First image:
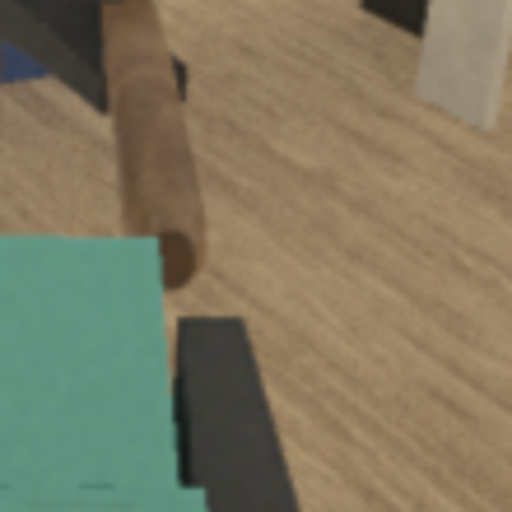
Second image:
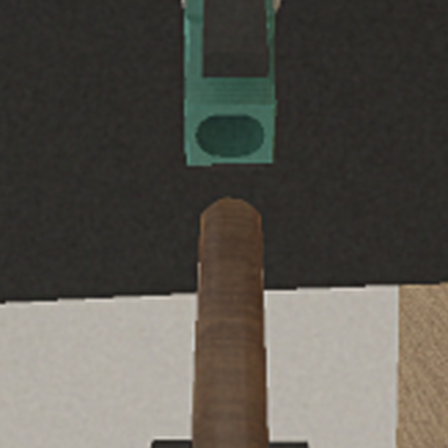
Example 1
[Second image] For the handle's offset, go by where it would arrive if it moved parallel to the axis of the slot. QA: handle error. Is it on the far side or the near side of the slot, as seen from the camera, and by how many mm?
Far side, 9.4 mm
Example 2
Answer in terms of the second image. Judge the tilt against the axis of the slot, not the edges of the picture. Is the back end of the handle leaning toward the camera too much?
Yes
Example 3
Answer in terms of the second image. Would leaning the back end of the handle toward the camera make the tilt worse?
Yes
